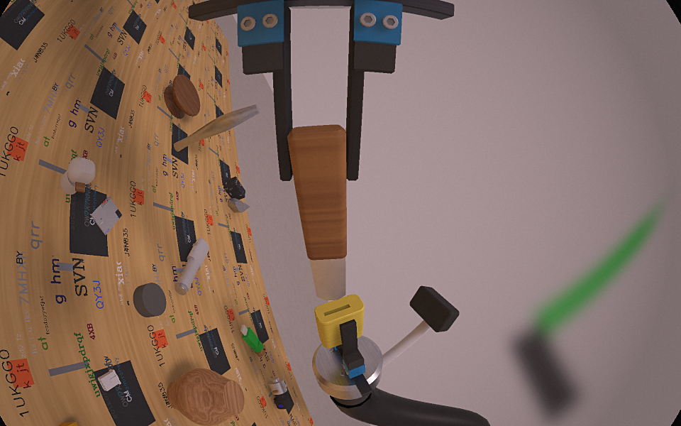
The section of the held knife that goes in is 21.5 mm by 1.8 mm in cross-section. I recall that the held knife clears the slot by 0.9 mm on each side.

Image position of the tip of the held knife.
(331,299)
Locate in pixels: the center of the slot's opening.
(337,310)
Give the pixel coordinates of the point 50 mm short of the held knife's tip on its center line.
(327,260)
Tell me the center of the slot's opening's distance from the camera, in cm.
21.1 cm
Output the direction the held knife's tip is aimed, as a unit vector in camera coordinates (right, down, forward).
[0.03, 0.74, 0.67]
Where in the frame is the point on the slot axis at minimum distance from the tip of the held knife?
(335,294)
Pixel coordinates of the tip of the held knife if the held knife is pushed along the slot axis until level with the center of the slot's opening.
(333,315)
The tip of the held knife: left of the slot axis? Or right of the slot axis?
left
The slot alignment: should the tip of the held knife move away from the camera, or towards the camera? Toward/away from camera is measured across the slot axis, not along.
away
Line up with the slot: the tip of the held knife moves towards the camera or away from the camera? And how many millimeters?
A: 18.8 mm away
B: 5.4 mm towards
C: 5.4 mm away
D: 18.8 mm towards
C
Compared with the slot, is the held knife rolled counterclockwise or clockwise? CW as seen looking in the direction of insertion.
clockwise
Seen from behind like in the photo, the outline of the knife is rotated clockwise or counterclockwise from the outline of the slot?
clockwise
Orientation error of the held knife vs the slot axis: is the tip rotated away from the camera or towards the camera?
away
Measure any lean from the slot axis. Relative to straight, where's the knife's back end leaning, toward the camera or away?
It's leaning toward the camera.
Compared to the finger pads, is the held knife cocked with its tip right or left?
right
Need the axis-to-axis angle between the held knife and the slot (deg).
10.6°
